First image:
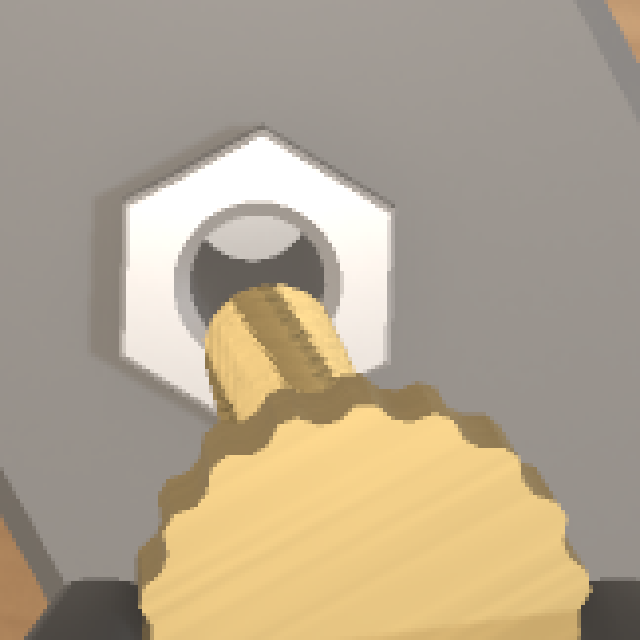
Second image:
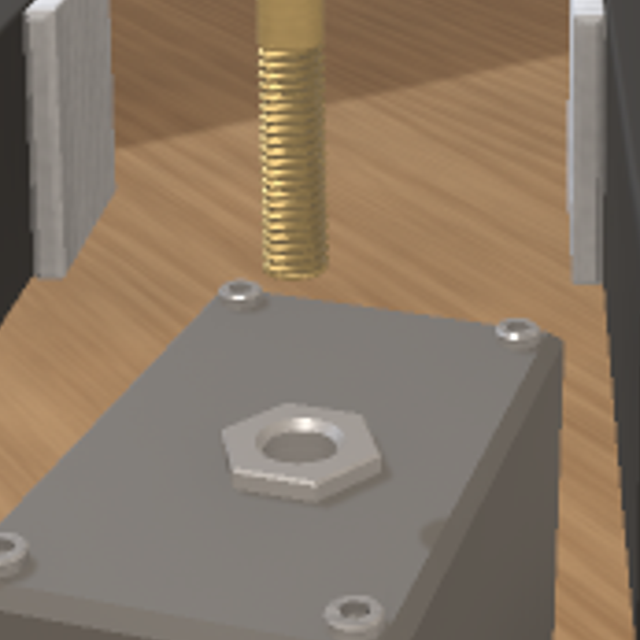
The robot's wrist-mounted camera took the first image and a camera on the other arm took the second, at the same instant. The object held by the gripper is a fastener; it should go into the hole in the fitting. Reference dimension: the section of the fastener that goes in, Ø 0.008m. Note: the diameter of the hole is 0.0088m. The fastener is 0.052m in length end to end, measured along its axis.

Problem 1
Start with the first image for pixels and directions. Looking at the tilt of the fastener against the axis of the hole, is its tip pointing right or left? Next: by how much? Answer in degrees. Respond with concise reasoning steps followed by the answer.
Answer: Tip at (270, 348)
50 mm back along its center line: (361, 611)
If it were straight, that would be at (289, 591)
The difference has a component of 72.4 px right
At about 23.4 px/mm, that's 72.4 / 23.4 = 3.1 mm
Its rear end leans asin(3.1 / 50) = 4° that way, so its tip points left
Final answer: left, 4 degrees
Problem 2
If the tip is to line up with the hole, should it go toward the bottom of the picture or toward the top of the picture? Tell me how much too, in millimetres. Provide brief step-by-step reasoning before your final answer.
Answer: Tip at (270, 348), hole at (257, 284)
Gap along the axis ≈ 22.0 mm
Pushed straight in, it lands at (264, 277)
Its miss has a component of 7.0 px toward the top of the picture
Scale that way ≈ 15.15 px/mm
Offset = 7.0 / 15.15 = 0.5 mm
Final answer: down, 0.5 mm
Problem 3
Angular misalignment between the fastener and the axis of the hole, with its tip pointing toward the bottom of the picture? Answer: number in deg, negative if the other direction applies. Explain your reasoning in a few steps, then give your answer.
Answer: Tip at (270, 348)
50 mm back along its center line: (361, 611)
If it were straight, that would be at (289, 591)
The difference has a component of 21.2 px toward the bottom of the picture
At about 22.81 px/mm, that's 21.2 / 22.81 = 0.9 mm
Its rear end leans asin(0.9 / 50) = 1° that way, so its tip points toward the top of the picture
Final answer: -1
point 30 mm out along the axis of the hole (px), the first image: (263, 386)
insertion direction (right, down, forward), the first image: [-0.04, -0.08, 1.00]
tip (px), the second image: (295, 269)
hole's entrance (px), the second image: (300, 440)
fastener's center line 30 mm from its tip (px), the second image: (290, 21)
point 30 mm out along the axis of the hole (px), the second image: (302, 205)
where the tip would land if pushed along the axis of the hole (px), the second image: (294, 440)
